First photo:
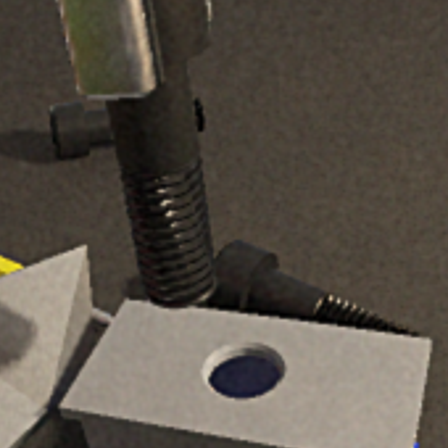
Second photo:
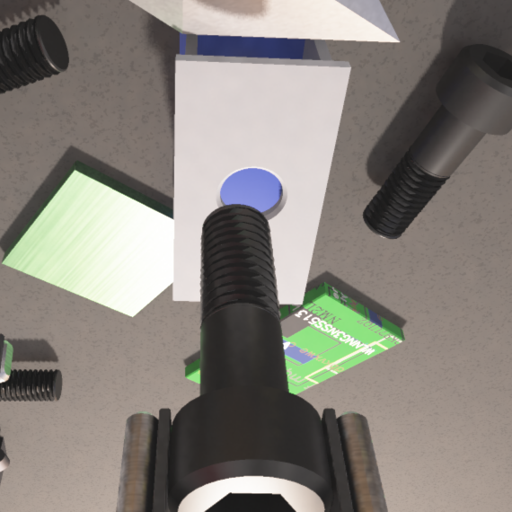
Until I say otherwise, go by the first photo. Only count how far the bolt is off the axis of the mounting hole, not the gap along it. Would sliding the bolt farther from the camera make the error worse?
No
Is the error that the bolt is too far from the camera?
No
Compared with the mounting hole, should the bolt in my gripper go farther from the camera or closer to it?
It should go farther from the camera.
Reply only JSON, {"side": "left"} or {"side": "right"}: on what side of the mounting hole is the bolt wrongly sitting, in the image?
{"side": "left"}
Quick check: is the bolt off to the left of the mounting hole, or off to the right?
It's off to the left.
